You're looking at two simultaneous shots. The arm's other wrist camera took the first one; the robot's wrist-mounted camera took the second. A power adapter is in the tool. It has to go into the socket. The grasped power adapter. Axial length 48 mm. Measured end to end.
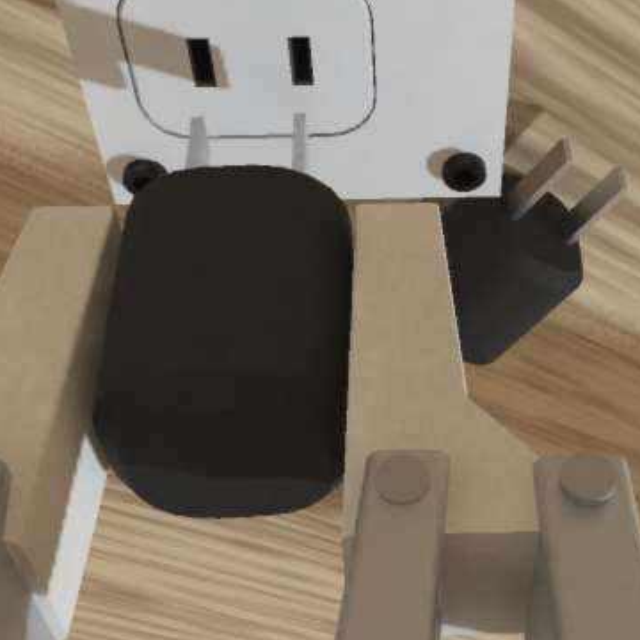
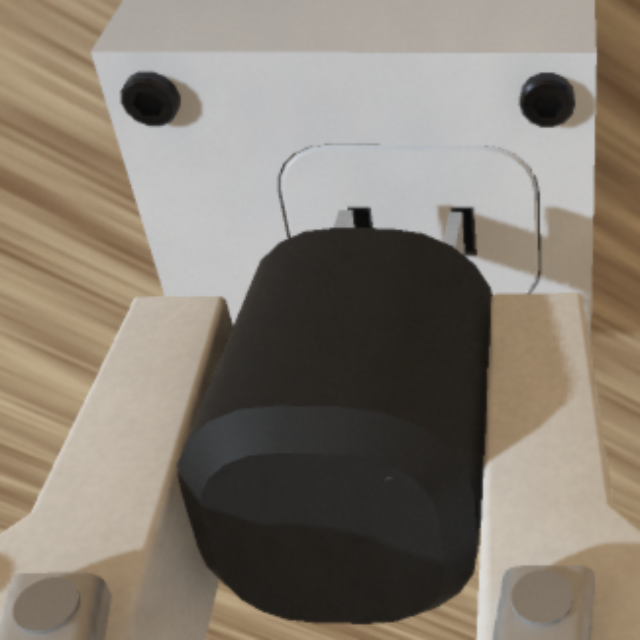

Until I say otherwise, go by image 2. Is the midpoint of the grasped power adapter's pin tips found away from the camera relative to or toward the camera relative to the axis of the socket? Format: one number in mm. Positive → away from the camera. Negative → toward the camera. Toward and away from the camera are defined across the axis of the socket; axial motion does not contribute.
-5
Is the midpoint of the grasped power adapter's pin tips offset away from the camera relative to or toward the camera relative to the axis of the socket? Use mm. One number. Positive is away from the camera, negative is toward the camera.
-5
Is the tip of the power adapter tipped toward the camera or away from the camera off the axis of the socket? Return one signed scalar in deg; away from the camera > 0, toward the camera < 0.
3
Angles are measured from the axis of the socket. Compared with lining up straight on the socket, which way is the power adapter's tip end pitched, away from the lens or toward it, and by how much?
Away from the lens, 3°
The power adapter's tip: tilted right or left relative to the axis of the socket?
Right
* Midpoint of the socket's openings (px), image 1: x=251, y=62
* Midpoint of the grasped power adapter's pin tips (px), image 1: x=251, y=131
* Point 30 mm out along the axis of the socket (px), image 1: x=229, y=228
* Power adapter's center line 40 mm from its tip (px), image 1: x=233, y=398
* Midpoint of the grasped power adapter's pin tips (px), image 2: x=403, y=232
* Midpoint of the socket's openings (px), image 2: x=413, y=232
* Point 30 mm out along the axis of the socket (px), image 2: x=385, y=402
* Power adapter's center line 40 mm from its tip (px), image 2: x=342, y=477
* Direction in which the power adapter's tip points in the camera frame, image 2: [0.02, -0.63, 0.78]
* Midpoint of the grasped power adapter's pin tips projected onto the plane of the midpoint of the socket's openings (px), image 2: x=409, y=196
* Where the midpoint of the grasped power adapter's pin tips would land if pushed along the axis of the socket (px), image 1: x=256, y=95
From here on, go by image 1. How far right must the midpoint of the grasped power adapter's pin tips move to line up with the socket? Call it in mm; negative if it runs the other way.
-1
